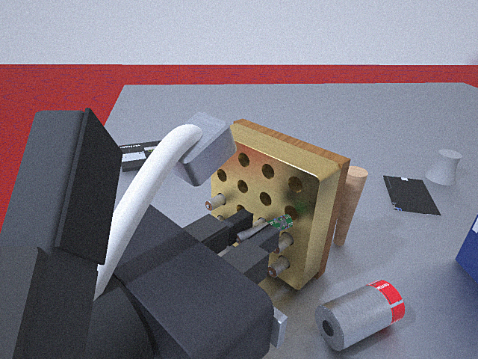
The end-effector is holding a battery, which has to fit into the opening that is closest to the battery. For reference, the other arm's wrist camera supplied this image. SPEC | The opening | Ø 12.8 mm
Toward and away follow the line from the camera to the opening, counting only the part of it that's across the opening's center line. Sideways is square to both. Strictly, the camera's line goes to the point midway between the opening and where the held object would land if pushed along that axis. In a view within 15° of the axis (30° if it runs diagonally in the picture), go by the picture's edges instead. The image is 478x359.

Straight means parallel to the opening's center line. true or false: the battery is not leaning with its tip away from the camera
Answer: true

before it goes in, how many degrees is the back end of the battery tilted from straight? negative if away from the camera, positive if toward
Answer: -19.6°

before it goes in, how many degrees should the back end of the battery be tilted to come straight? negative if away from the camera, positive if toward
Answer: +19.6°

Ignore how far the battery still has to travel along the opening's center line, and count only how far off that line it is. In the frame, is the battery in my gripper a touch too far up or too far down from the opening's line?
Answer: down

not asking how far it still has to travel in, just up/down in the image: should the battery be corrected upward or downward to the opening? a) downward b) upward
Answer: b

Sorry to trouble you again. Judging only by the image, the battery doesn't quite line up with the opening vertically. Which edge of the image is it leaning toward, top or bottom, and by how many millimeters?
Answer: Bottom, 4 mm

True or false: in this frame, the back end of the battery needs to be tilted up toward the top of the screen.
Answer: False
